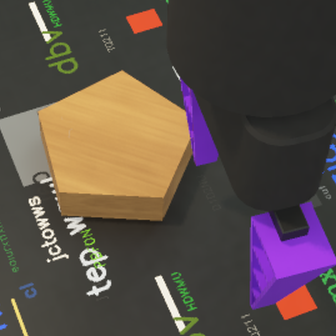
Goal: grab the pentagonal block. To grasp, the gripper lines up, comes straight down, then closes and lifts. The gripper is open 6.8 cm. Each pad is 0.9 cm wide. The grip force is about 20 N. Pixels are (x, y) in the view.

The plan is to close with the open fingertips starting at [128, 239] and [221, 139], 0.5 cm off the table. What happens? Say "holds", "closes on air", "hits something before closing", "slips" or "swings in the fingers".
slips
